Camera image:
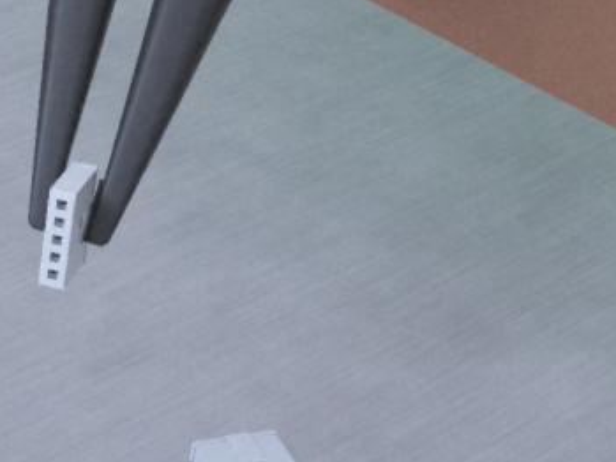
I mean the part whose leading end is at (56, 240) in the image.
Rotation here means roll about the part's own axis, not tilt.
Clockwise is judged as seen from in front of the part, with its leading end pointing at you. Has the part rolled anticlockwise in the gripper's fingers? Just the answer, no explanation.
Yes

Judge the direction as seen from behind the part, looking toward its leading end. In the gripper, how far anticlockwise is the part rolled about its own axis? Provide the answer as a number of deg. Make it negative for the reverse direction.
-4

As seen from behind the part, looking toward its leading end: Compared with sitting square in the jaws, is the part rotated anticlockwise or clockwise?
Clockwise
